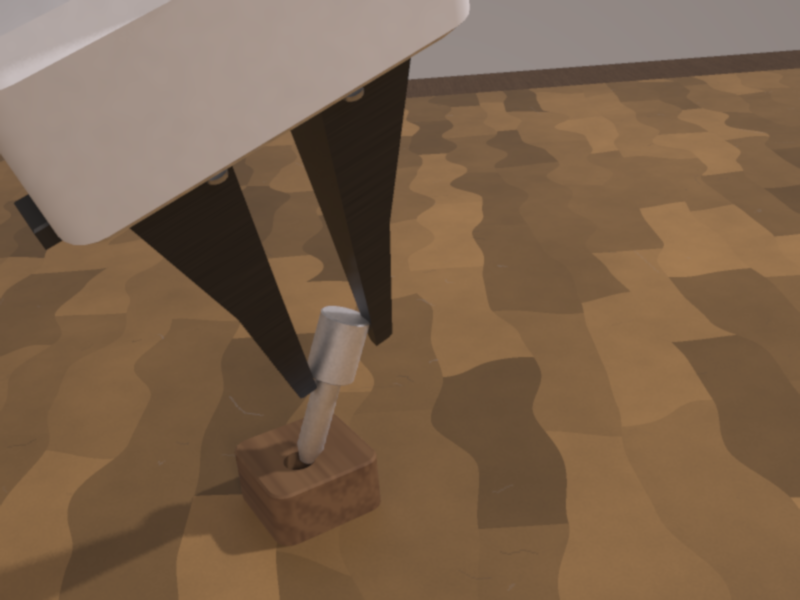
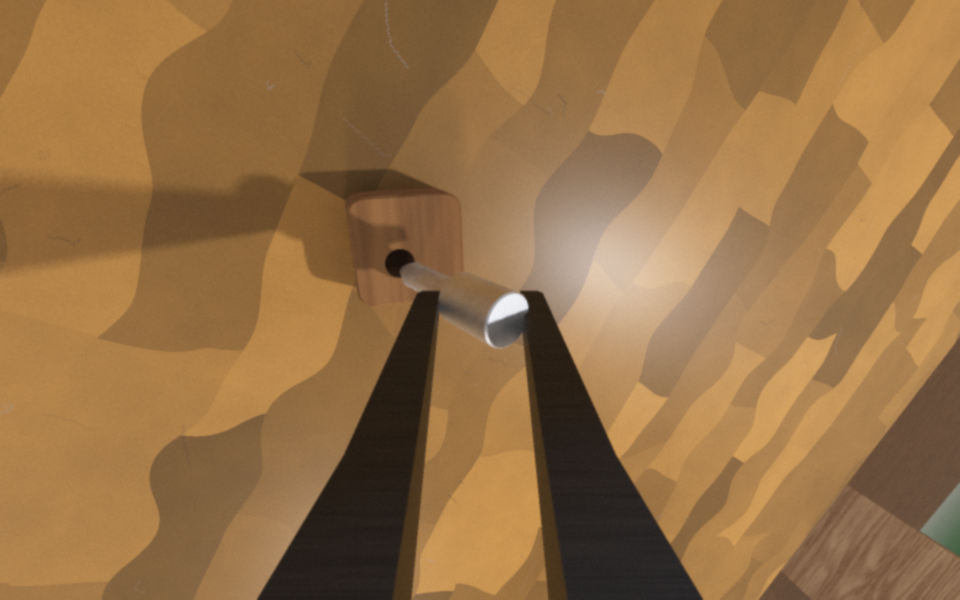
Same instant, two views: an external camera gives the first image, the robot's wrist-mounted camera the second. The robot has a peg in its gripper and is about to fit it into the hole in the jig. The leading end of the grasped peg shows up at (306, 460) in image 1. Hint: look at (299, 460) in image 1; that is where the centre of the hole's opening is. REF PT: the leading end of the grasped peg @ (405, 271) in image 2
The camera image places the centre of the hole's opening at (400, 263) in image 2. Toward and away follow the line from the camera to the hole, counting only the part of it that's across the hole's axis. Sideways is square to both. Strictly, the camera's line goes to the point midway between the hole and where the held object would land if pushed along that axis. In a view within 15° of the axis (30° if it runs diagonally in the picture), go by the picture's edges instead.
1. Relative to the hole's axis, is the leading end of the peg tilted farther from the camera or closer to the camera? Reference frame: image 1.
Closer
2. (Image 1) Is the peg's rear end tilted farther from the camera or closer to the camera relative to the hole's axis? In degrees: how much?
Farther, 6 degrees
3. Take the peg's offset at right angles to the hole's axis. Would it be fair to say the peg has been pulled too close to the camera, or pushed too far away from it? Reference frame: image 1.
pulled
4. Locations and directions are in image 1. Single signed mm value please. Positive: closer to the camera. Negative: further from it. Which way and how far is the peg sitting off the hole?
1.9
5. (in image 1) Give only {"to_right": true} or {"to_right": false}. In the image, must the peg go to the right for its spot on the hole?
{"to_right": false}
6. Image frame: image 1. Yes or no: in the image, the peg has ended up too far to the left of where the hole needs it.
No
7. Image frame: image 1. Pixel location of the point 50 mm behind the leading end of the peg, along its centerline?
(345, 316)
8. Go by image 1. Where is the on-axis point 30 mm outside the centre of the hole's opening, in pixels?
(287, 380)
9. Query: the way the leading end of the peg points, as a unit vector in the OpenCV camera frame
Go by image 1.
[-0.27, 0.93, 0.27]
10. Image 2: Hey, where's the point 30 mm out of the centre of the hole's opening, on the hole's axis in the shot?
(416, 291)
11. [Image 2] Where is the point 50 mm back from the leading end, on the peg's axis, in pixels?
(506, 320)
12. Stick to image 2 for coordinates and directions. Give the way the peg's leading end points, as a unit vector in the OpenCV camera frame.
[-0.65, -0.30, 0.70]
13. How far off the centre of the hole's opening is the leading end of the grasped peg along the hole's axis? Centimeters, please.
0.10 cm
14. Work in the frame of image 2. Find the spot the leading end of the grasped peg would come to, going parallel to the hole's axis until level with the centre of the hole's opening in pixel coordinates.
(405, 270)
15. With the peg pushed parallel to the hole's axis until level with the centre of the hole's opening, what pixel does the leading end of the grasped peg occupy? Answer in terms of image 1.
(306, 462)
